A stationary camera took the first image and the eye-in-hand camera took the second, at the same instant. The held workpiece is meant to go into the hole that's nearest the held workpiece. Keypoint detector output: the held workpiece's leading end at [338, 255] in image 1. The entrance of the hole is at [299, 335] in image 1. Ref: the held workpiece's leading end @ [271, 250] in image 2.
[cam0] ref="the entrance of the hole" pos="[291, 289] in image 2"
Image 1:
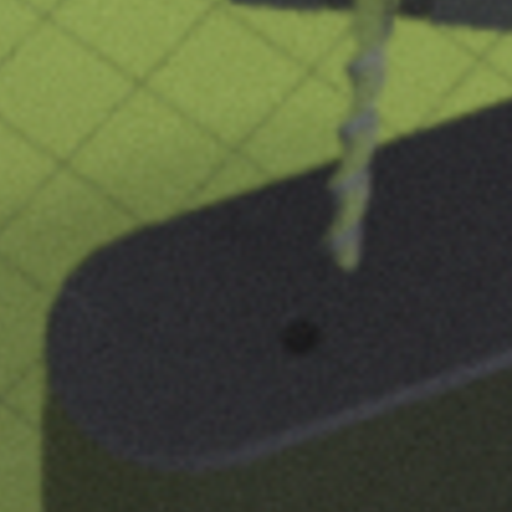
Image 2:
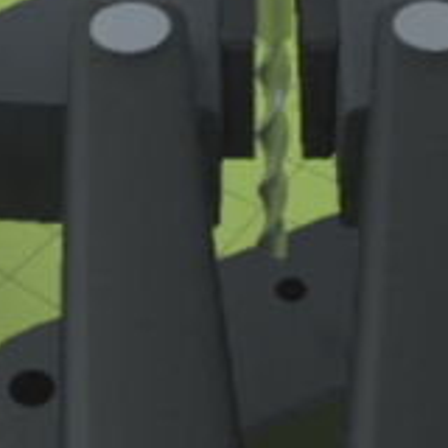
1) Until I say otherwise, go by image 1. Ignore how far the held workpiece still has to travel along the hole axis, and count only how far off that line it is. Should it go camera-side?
Yes.
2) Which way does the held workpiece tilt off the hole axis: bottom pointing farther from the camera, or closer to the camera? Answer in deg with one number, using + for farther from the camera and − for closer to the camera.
0
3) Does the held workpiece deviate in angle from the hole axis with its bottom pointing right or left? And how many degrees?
0 deg
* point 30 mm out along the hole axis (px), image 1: [327, 119]
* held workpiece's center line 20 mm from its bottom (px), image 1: [360, 106]
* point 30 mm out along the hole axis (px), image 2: [297, 89]
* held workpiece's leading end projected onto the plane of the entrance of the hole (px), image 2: [270, 303]
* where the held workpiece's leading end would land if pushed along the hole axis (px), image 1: [330, 316]
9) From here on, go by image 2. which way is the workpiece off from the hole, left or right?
left
